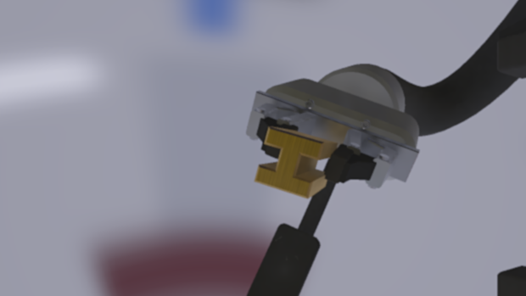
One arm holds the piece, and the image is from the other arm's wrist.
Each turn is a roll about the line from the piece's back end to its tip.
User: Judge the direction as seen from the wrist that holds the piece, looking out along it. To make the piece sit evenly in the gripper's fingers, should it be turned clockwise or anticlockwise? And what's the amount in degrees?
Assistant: anticlockwise, 5 degrees
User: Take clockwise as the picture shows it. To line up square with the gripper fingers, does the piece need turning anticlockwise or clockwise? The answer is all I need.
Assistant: clockwise
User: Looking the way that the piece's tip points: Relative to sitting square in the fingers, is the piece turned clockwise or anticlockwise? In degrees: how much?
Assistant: clockwise, 5 degrees
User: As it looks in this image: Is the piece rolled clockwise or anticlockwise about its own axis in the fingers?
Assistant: anticlockwise
